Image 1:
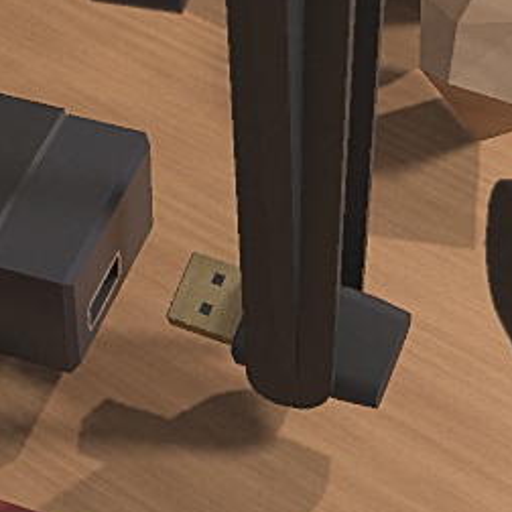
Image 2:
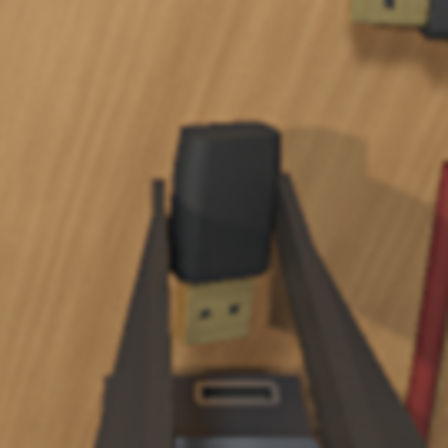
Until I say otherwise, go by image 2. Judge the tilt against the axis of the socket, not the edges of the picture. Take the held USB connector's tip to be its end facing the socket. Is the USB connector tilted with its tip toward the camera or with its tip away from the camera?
It's tilted 2° with its tip toward the camera.

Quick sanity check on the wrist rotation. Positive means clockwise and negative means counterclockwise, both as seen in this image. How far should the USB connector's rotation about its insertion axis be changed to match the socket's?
24°

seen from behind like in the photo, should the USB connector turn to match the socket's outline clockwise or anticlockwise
clockwise

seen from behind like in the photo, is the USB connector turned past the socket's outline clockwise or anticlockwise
anticlockwise

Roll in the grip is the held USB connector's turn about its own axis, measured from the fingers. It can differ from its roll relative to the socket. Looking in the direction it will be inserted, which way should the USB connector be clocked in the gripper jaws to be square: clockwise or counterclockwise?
Clockwise

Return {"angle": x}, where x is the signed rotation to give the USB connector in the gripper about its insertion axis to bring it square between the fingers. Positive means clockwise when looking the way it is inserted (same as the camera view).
{"angle": 24}

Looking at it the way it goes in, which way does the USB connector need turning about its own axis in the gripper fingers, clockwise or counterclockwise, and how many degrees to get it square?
24° clockwise

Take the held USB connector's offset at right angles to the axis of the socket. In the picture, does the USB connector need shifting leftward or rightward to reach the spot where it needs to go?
It needs shifting rightward.

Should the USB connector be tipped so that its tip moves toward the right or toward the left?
Its tip should move toward the right.

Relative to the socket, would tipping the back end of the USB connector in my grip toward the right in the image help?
No
